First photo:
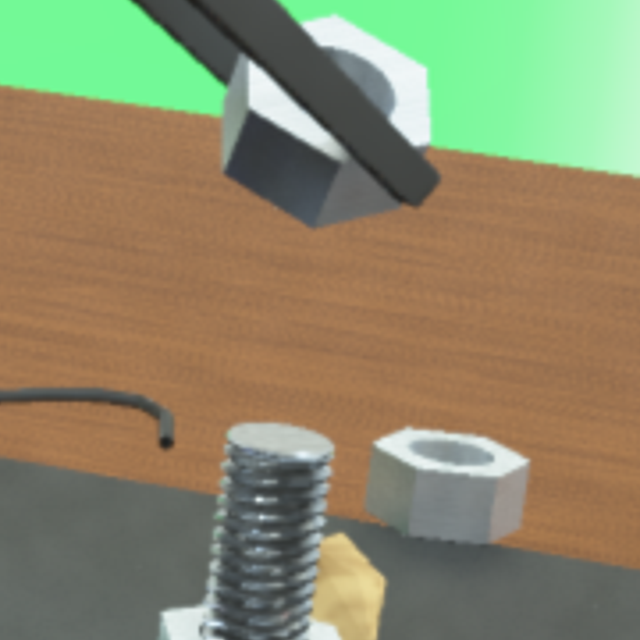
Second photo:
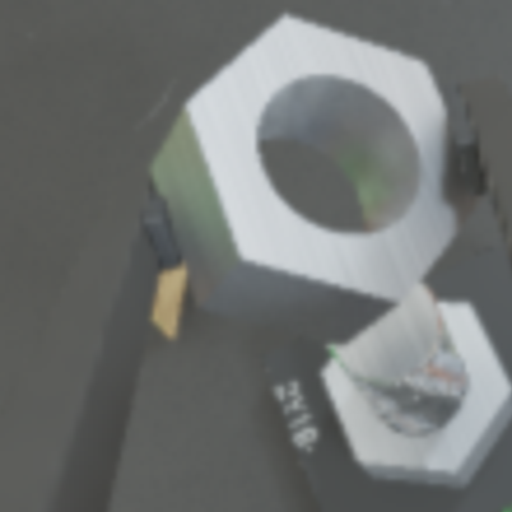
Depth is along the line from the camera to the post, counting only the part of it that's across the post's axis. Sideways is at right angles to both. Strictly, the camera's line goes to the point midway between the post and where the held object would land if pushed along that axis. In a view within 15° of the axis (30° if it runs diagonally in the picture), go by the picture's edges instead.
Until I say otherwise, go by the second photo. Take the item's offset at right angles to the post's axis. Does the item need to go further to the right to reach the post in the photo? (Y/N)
Y
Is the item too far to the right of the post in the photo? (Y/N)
N
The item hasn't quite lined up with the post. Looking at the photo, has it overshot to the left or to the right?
It has overshot to the left.
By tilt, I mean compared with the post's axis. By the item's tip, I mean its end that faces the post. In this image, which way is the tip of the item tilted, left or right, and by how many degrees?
Left, 30 degrees
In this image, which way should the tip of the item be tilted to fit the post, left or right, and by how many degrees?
Right, 30 degrees
